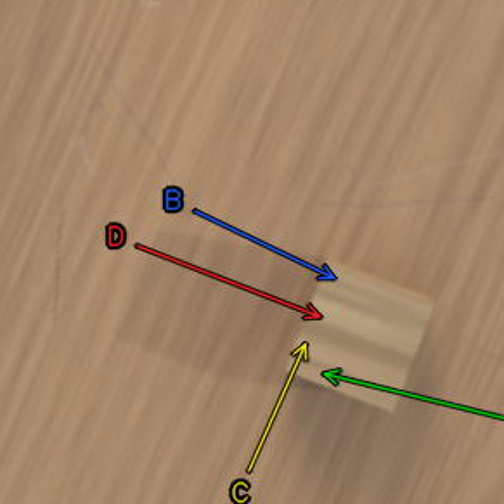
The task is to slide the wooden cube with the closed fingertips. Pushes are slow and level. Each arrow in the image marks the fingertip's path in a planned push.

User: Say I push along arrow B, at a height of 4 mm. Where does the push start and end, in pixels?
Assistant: From (194, 211) to (333, 278)

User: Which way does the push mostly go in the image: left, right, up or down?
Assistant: right

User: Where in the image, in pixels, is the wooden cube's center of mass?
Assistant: (358, 332)

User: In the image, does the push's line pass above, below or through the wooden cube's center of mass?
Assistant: Above it

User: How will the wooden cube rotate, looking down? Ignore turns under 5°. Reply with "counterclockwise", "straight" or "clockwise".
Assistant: clockwise
